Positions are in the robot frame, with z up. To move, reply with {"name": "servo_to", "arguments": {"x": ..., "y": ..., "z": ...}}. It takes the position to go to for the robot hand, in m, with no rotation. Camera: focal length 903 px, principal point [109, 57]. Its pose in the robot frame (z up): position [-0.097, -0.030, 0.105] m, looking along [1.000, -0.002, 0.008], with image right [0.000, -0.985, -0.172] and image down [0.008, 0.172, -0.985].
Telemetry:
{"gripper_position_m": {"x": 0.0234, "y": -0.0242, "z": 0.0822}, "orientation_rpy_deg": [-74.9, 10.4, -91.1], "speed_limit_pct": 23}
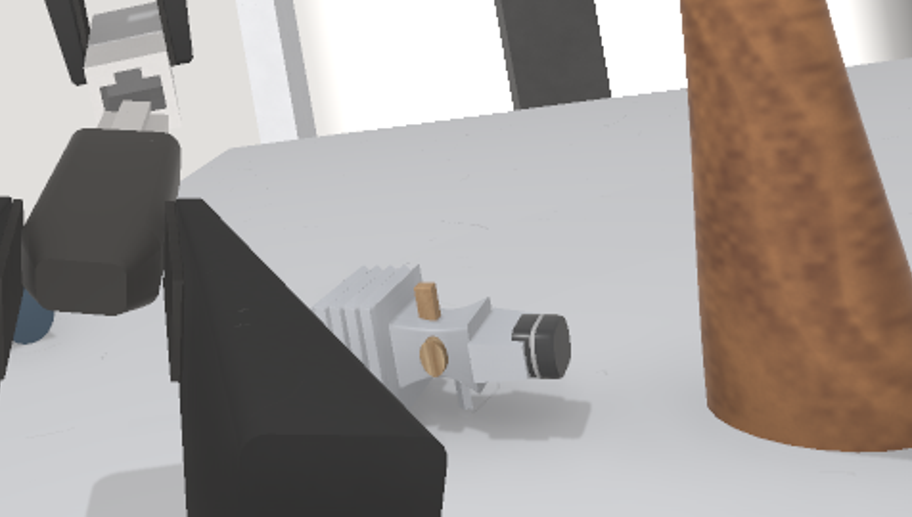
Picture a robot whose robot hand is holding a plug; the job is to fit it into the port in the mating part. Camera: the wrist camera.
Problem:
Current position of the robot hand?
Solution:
{"x": 0.0234, "y": -0.0242, "z": 0.0822}
